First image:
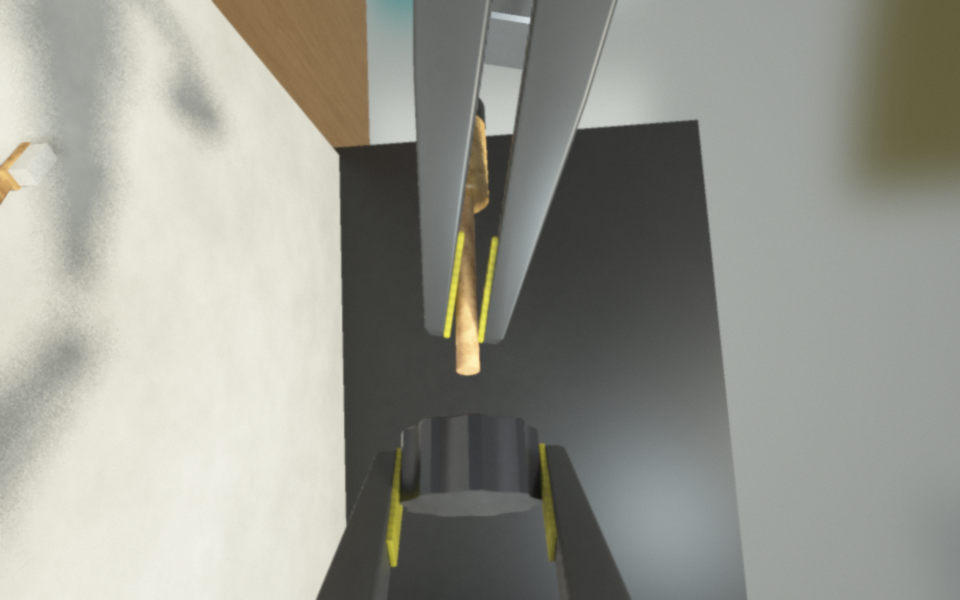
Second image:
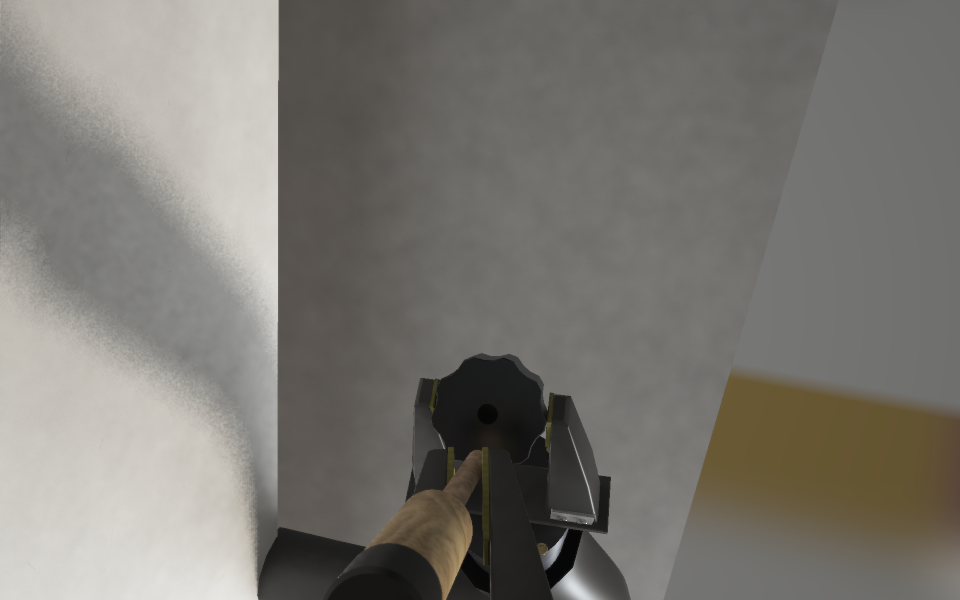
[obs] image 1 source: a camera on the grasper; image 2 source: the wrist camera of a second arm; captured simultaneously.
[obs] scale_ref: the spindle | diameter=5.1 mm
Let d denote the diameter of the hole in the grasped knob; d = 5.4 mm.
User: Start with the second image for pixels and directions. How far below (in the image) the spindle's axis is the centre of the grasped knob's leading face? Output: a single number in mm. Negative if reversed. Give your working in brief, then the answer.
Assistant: Leading end at (487, 414), spindle at (477, 460)
Gap along the axis ≈ 11.7 mm
Pushed straight on, it lands at (481, 422)
Its miss has a component of 38.6 px toward the top of the picture
Scale that way ≈ 4.1 px/mm
Offset = 38.6 / 4.1 = 9.4 mm
=> -9.4
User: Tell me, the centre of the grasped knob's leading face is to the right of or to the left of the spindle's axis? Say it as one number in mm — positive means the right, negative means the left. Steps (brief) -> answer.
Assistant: Leading end at (487, 414), spindle at (477, 460)
Gap along the axis ≈ 11.7 mm
Pushed straight on, it lands at (481, 422)
Its miss has a component of 3.3 px to the right
Scale that way ≈ 4.04 px/mm
Offset = 3.3 / 4.04 = 0.8 mm
=> 0.8
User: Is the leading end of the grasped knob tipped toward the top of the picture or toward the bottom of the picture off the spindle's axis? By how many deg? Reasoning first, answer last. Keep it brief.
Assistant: Leading end at (487, 414)
10 mm back along its center line: (492, 408)
If it were straight, that would be at (492, 408)
The difference has a component of 0.1 px toward the bottom of the picture
At about 3.58 px/mm, that's 0.1 / 3.58 = 0.0 mm
Its back end leans asin(0.0 / 10) = 0° that way
=> 0°
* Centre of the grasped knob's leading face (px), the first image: (469, 433)
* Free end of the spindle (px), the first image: (468, 370)
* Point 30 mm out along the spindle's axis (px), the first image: (471, 509)
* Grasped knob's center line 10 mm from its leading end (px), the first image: (470, 478)
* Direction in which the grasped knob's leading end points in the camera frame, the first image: [-0.03, -0.88, 0.47]
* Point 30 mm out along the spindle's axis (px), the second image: (493, 436)
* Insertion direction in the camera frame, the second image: [-0.15, -0.02, -0.99]
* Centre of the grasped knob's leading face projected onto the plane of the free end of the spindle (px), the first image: (468, 385)
